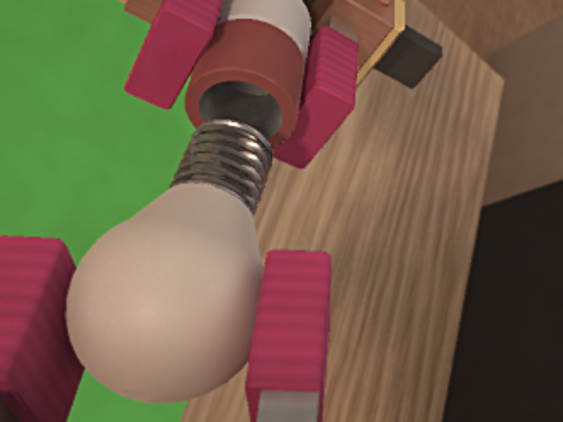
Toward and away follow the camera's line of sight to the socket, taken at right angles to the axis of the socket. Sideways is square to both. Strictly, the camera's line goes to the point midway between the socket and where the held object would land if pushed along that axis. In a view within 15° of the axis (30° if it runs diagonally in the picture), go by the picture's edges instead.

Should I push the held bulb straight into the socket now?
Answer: Not yet. Swing the held bulb's tail end 6° right and 7° closer to the camera, pivoting on its leading end. Then push it straight in.
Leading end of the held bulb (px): [234, 145]
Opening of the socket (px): [241, 113]
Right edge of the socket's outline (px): [281, 123]
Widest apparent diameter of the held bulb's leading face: 78 px
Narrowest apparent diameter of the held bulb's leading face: 46 px
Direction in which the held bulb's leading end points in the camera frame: [0.11, -0.78, 0.61]
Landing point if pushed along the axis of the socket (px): [242, 113]
